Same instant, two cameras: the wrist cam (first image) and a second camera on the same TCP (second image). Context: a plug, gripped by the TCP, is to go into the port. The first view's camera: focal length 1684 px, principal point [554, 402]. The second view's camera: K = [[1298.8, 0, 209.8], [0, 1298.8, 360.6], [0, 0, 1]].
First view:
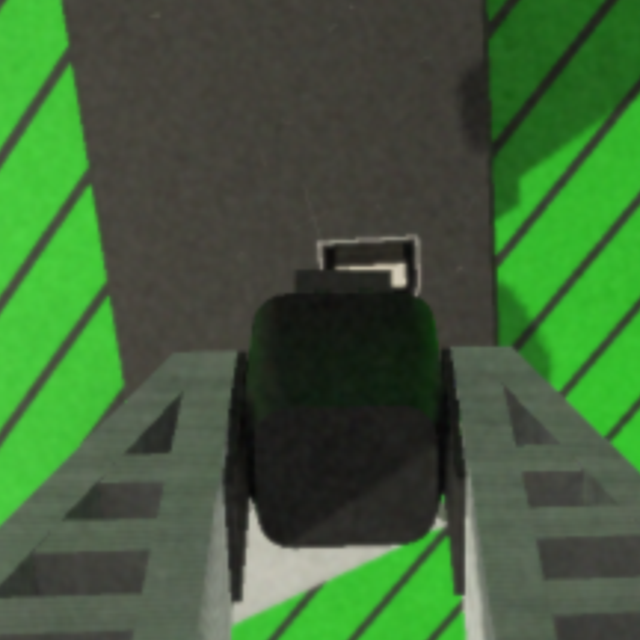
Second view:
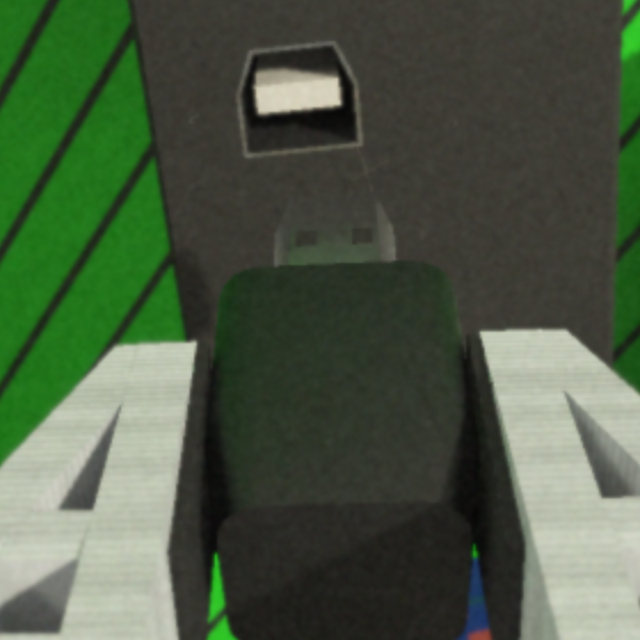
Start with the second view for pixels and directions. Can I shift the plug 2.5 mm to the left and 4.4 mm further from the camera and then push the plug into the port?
Not yet. That move goes the wrong way. Swing the plug's tail end 5.3° nearer to the camera, pivoting on its tip. Turn it 3.1° anticlockwise, as seen from its tail end. Shift the plug 2.5 mm to the left and 4.4 mm nearer to the camera. Then guide it straight in.
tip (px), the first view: [344, 309]
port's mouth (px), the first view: [371, 280]
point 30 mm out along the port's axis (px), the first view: [377, 444]
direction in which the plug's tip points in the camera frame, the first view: [-0.12, -0.41, 0.90]
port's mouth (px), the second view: [297, 99]
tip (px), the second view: [334, 238]
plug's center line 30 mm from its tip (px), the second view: [343, 554]
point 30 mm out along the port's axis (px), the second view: [293, 287]
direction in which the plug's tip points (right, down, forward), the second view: [0.06, -0.61, 0.79]
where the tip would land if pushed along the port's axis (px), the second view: [331, 152]
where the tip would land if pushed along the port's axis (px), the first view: [344, 236]
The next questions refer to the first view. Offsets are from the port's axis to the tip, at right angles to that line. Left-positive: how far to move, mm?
-2.4 mm
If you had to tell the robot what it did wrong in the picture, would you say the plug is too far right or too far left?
I'd say it's too far left.
